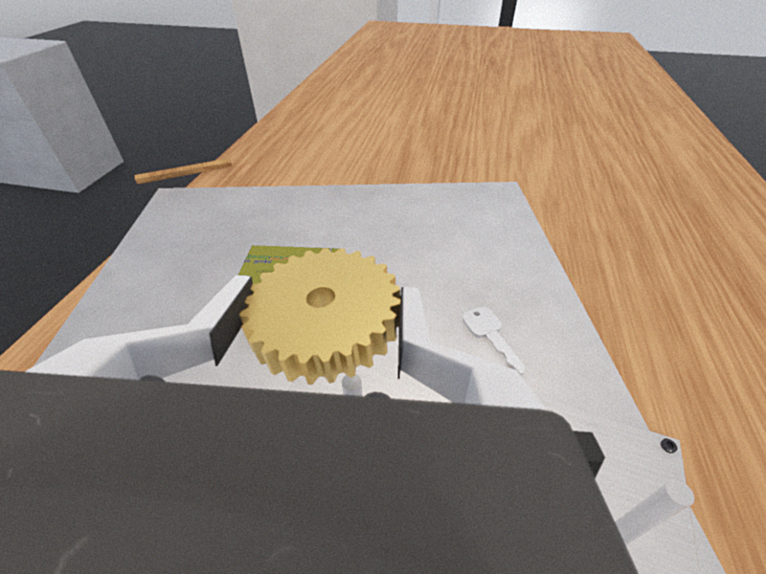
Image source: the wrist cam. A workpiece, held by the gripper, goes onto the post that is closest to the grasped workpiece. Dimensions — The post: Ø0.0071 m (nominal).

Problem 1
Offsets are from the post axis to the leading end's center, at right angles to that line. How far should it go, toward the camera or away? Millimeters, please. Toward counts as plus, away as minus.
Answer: -0.9 mm
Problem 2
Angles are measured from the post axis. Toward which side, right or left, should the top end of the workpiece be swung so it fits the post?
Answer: right
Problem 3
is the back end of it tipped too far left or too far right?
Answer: left
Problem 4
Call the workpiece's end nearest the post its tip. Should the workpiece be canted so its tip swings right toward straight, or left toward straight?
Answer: Left
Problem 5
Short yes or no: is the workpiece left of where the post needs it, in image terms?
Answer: Yes
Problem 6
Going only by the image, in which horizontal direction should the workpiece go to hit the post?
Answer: Rightward
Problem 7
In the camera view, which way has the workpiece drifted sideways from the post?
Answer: To the left
